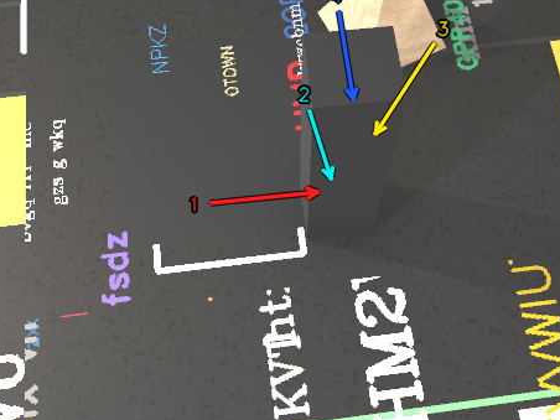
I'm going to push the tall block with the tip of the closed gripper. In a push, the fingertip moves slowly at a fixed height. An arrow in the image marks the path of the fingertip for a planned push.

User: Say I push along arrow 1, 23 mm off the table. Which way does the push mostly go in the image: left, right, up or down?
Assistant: right

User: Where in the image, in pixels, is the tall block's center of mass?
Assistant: (343, 150)

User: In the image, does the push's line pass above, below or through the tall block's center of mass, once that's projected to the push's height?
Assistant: Through it

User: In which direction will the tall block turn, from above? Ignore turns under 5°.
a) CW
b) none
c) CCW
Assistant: b
